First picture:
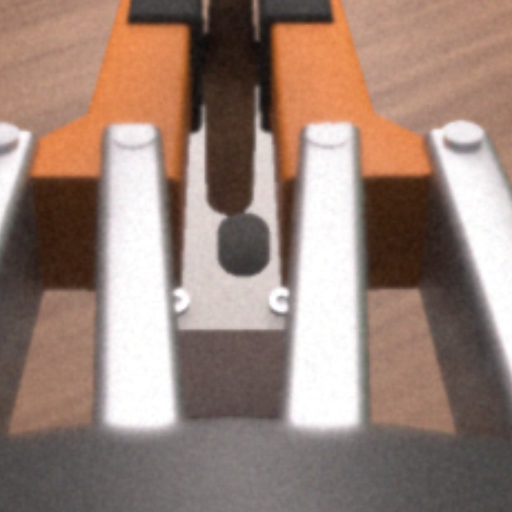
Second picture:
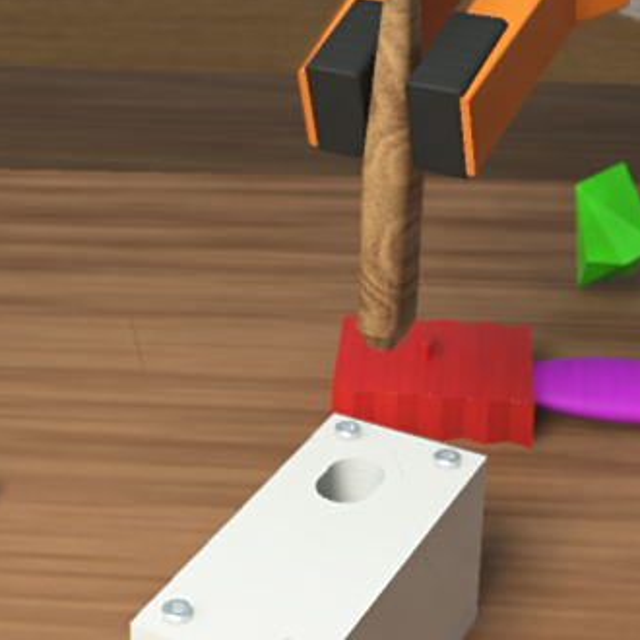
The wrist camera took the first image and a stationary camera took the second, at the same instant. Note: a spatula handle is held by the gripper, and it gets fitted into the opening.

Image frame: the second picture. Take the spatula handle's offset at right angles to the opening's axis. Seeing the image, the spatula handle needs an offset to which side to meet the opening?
The left
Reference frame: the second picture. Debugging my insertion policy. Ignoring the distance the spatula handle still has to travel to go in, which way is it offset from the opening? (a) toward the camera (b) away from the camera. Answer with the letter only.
b
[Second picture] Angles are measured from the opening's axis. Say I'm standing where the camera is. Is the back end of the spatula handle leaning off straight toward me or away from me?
Away
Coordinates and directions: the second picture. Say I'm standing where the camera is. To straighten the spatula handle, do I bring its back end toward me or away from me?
Toward
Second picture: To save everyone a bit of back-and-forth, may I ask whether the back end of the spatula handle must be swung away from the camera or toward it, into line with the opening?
Toward
